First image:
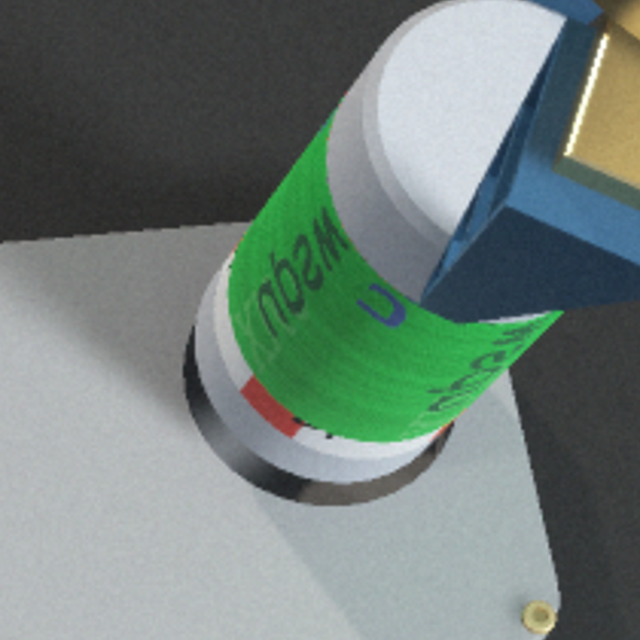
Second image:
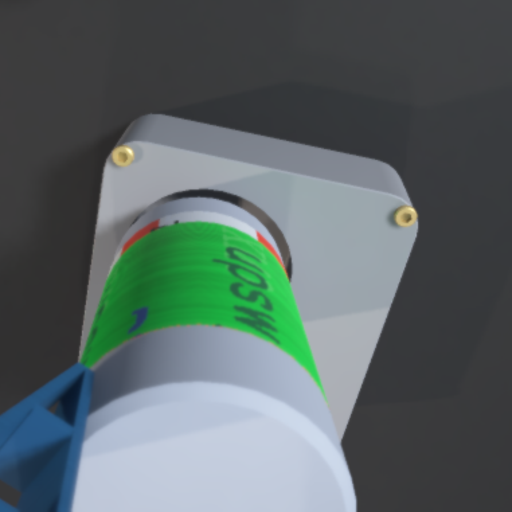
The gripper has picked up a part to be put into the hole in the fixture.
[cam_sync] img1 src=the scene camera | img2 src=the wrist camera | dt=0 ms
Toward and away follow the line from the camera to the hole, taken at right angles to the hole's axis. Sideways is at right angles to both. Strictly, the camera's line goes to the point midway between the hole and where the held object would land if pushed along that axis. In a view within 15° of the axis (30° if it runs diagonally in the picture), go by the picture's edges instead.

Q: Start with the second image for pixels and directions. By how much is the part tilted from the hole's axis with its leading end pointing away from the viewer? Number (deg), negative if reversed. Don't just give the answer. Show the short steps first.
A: If it were straight, the part would be seen about 32° from end-on
It's seen about 24° from end-on
Its rear end leans 32 - 24 = 8° toward the viewer, so its leading end points away from the viewer
Answer: +8
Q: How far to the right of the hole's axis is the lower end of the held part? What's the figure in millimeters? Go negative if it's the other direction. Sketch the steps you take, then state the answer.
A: Leading end at (197, 276), hole at (205, 267)
Gap along the axis ≈ 5.6 mm
Pushed straight in, it lands at (199, 267)
Its miss has a component of 5.7 px to the left
Scale that way ≈ 3.14 px/mm
Offset = 5.7 / 3.14 = 1.8 mm
Answer: -1.8
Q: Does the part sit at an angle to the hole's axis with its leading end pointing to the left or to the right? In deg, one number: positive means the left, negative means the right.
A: +5
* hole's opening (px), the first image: (321, 379)
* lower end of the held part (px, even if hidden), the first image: (321, 358)
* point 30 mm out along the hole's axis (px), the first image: (347, 309)
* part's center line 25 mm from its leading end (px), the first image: (364, 309)
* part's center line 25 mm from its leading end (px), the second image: (197, 314)
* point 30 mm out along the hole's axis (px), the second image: (194, 322)
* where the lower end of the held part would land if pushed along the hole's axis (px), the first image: (317, 371)
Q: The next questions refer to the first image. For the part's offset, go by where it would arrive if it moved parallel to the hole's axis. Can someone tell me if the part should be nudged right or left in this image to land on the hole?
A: It should be nudged right.
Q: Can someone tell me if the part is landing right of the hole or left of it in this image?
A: It's landing left of it.
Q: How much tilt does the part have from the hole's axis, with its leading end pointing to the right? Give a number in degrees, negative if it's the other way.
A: -10
